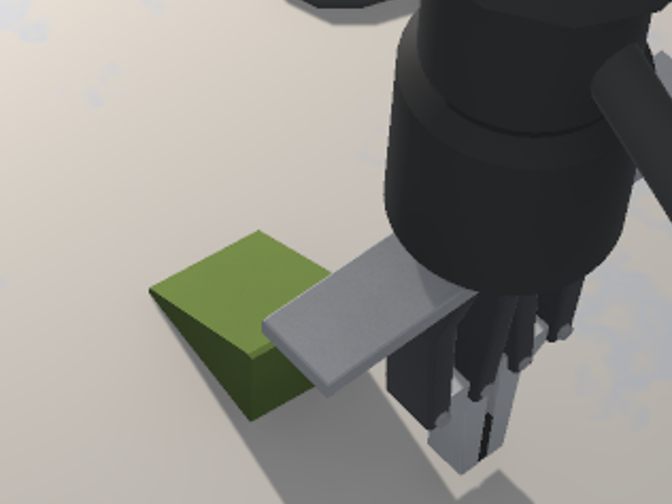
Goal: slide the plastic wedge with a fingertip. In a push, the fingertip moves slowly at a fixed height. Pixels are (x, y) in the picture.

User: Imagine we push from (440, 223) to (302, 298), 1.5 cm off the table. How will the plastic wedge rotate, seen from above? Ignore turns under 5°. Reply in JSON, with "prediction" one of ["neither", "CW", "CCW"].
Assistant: {"prediction": "neither"}
